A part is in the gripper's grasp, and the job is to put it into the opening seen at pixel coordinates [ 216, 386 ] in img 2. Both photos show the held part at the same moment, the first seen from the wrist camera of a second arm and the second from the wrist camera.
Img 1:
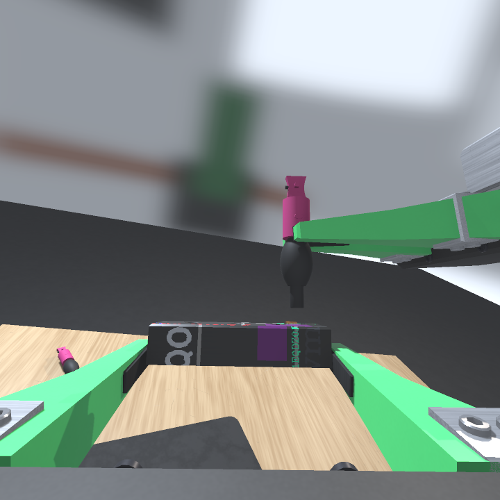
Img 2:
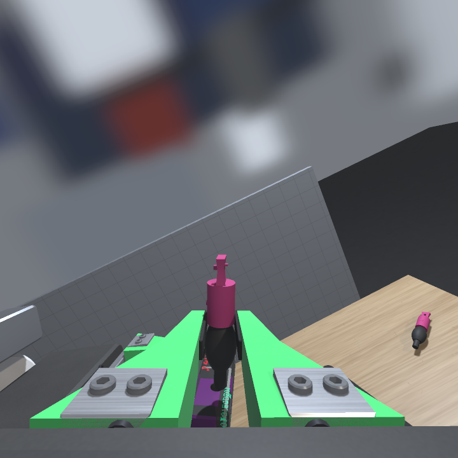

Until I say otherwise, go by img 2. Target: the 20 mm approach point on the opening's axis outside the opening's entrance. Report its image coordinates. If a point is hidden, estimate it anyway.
(217, 351)
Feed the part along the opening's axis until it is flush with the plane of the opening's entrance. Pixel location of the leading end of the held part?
(220, 399)
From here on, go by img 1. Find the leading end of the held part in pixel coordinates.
(296, 307)
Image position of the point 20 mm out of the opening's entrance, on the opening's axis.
(278, 280)
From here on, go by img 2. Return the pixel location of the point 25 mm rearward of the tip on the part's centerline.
(220, 337)
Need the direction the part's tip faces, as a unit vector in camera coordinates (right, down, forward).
[-0.01, 0.99, 0.10]
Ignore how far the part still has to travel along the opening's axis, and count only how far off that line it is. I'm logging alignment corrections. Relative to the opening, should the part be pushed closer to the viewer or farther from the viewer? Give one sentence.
It should be pushed farther from the viewer.
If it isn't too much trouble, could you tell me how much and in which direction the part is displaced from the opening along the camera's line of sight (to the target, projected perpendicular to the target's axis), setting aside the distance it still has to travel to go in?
9.4 mm toward the camera
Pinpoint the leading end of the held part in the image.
(220, 385)
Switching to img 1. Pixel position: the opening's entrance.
(278, 324)
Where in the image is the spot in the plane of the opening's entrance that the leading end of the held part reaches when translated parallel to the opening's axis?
(297, 324)
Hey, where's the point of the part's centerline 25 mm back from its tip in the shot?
(296, 255)
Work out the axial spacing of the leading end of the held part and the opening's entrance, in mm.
7.4
